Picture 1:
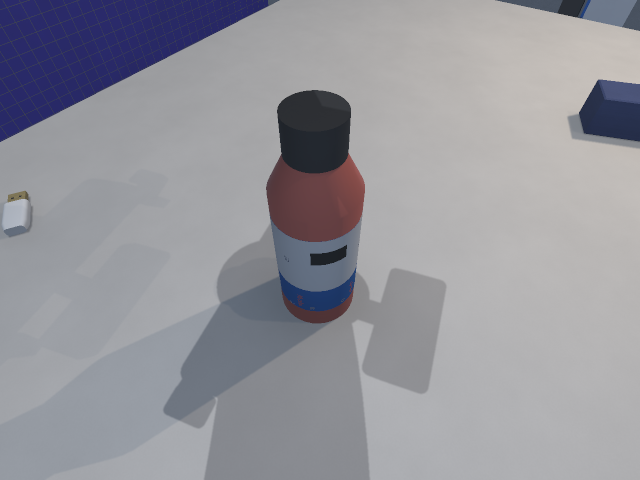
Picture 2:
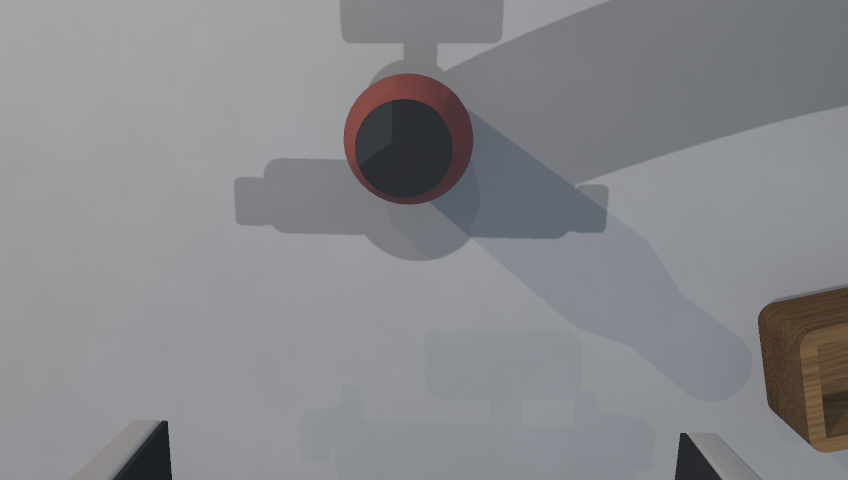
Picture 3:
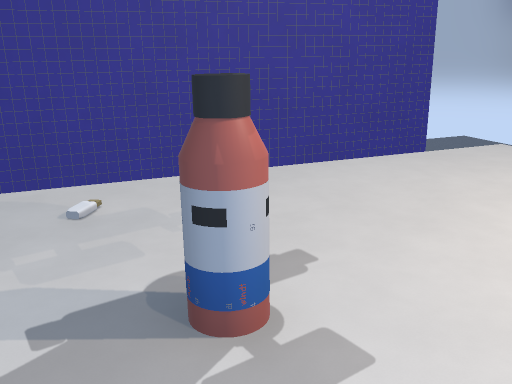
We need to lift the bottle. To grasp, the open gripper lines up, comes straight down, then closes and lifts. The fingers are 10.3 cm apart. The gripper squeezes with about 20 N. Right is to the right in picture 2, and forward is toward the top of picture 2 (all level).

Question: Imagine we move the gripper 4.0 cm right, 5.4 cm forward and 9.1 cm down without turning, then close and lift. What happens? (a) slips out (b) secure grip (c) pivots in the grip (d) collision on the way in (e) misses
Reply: d

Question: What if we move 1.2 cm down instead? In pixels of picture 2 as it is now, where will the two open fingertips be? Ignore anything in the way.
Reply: (192, 425) and (654, 436)

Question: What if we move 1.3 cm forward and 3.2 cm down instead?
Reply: (218, 338) and (630, 347)

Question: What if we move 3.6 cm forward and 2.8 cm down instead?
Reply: (205, 252) and (643, 262)

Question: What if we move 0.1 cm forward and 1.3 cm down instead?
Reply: (193, 421) and (653, 432)

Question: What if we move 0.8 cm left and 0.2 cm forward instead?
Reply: (129, 445) and (635, 457)
